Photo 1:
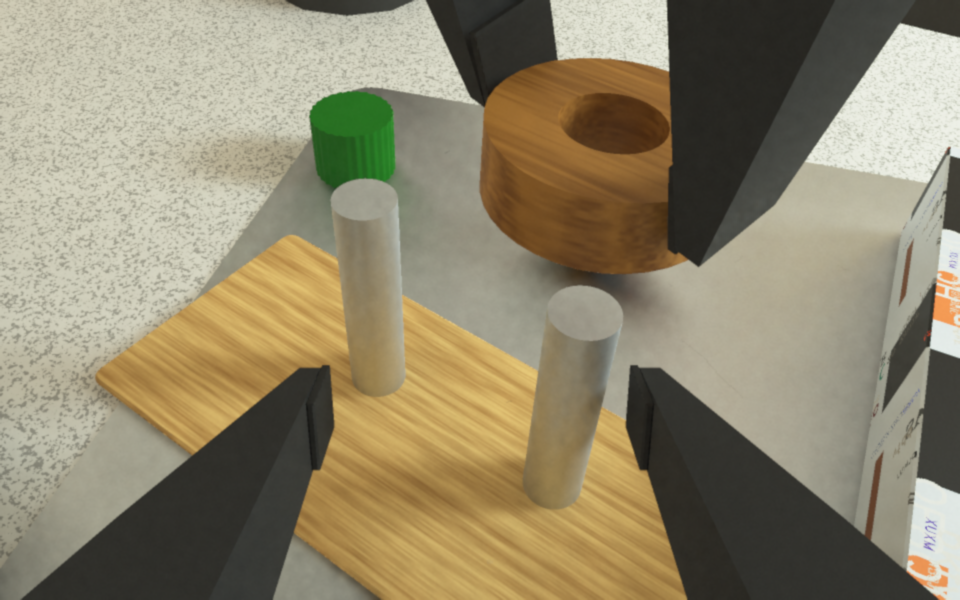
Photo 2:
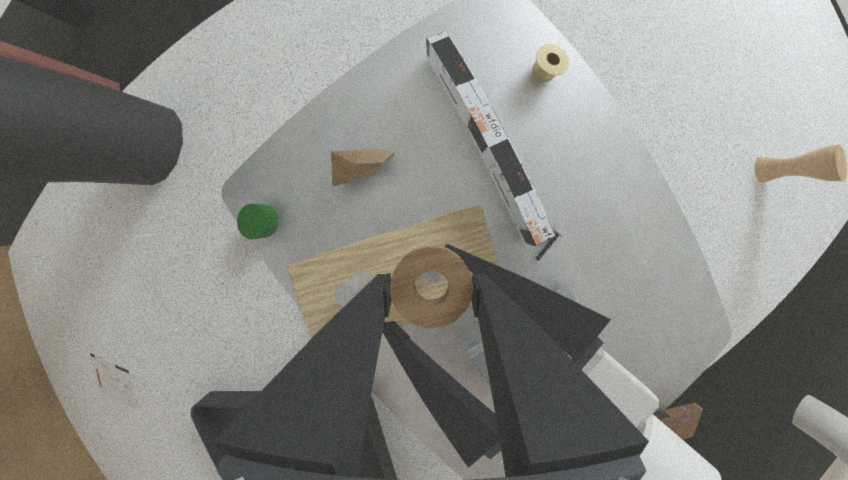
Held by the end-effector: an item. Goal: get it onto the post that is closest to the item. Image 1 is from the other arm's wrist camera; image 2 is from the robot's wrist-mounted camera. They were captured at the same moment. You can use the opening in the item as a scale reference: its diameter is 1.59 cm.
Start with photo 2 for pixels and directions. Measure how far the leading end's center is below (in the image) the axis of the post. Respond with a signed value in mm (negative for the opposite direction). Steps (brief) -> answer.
Leading end at (431, 283), post at (432, 270)
Gap along the axis ≈ 27.5 mm
Pushed straight on, it lands at (431, 273)
Its miss has a component of 3.0 px toward the bottom of the picture
Scale that way ≈ 1.76 px/mm
Offset = 3.0 / 1.76 = 1.7 mm
=> 1.7

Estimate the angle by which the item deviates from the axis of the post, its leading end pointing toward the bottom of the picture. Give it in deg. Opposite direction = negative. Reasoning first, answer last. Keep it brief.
Leading end at (431, 283)
10 mm back along its center line: (431, 287)
If it were straight, that would be at (431, 287)
The difference has a component of 0.3 px toward the top of the picture
At about 2.15 px/mm, that's 0.3 / 2.15 = 0.1 mm
Its tail end leans asin(0.1 / 10) = 1° that way, so its leading end points toward the bottom of the picture
=> 1
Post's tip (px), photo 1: (585, 312)
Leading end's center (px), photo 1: (600, 192)
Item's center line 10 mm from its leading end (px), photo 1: (610, 137)
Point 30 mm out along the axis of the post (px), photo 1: (611, 176)
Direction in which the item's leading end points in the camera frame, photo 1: [-0.05, 0.71, 0.71]
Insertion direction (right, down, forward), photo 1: [-0.04, 0.70, 0.71]
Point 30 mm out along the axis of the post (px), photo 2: (432, 281)
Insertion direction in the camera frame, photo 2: [0.00, -0.09, 1.00]
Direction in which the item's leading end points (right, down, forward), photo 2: [0.00, -0.08, 1.00]
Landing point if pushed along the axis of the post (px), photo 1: (577, 315)

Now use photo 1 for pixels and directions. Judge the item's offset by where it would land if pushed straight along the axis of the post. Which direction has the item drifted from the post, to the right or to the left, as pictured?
It has drifted to the left.
